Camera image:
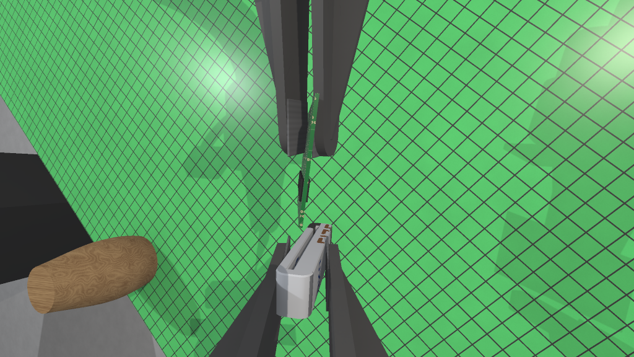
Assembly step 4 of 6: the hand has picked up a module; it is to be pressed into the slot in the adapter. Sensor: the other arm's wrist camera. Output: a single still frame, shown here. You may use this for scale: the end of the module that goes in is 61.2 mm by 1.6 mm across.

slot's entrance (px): (307, 241)
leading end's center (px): (299, 211)
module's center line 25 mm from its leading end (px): (305, 163)
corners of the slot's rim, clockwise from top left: (315, 224), (319, 225), (293, 268), (287, 267)
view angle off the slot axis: 71 deg
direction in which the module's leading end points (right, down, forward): [-0.13, 0.99, 0.09]
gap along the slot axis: 12 mm
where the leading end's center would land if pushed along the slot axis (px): (298, 234)

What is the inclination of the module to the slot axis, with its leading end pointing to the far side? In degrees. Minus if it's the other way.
-1

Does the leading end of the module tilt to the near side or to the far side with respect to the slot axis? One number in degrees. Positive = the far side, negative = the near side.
-1

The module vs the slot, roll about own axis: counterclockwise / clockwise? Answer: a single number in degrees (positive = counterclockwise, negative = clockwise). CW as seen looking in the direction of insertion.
14

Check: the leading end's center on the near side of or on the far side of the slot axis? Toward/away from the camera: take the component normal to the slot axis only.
far side

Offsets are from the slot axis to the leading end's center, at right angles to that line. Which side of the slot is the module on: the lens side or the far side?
the far side

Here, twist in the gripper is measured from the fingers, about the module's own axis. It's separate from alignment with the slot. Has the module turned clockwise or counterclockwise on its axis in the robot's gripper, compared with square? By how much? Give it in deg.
26 deg counterclockwise

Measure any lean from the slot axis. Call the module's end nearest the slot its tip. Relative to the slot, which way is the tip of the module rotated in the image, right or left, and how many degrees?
Left, 5 degrees

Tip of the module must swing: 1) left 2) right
2
